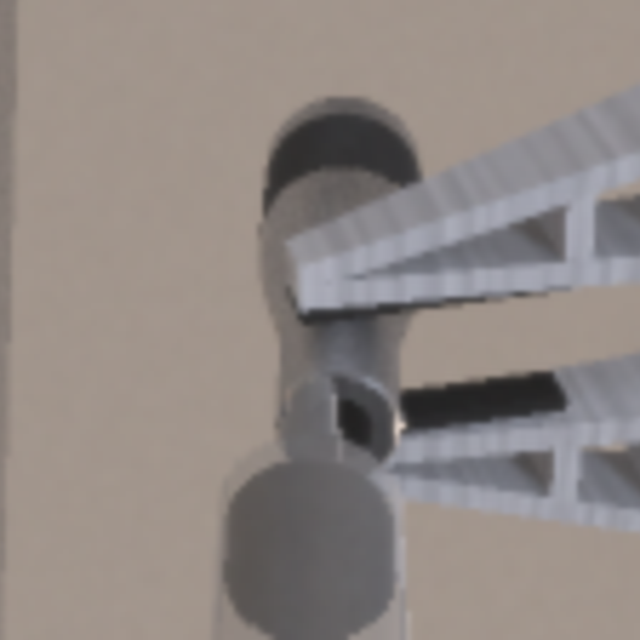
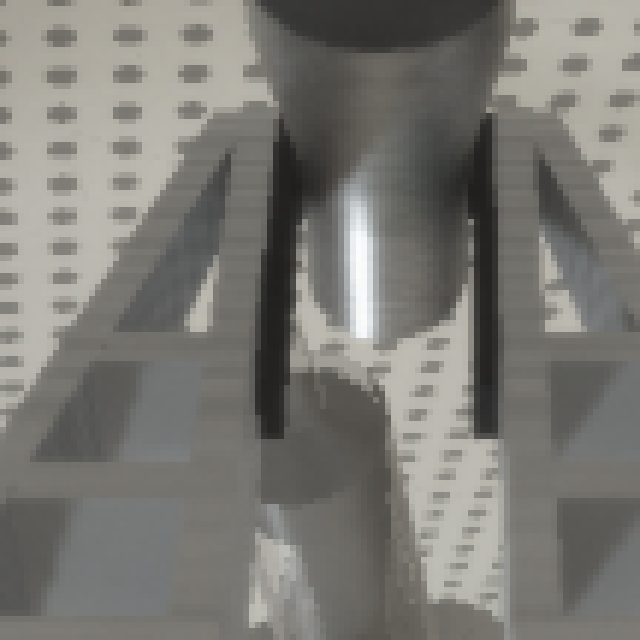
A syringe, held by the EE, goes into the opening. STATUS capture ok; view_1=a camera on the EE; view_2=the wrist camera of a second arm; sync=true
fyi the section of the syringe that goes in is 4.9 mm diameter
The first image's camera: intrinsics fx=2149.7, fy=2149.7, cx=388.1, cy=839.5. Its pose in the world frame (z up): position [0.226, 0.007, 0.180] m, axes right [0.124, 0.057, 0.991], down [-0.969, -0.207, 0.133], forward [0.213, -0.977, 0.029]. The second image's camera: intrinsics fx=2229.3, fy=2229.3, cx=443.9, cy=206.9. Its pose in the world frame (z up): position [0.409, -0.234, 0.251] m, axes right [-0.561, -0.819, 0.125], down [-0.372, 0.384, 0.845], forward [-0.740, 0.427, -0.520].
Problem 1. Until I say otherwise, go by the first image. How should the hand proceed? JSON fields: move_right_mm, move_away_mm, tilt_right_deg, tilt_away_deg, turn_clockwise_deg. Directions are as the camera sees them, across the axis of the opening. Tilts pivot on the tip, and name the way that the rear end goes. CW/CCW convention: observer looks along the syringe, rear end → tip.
{"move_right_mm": 2.3, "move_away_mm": 8.4, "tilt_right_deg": -1, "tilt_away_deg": -6, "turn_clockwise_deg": 0}
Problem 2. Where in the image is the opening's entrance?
(338, 428)
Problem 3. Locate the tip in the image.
(311, 393)
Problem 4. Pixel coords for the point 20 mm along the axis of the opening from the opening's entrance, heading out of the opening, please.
(335, 566)
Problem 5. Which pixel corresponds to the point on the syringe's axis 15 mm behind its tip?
(310, 516)
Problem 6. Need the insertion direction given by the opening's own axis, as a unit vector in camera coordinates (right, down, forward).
[0.00, -0.68, 0.73]
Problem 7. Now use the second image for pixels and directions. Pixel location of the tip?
(270, 321)
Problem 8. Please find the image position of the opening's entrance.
(387, 276)
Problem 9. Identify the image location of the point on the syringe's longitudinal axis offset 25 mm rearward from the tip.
(318, 494)
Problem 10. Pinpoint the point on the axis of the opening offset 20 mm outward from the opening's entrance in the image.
(391, 426)
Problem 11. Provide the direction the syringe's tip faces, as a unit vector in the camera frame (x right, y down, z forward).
[-0.09, -0.60, -0.80]
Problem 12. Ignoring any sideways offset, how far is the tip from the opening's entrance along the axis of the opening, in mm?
8.4 mm
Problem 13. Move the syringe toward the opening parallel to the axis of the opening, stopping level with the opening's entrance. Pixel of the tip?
(263, 253)
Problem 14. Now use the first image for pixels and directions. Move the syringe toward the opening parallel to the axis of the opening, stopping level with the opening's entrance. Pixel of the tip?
(313, 339)
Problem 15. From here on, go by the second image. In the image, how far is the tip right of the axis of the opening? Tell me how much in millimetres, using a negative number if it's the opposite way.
-8.3
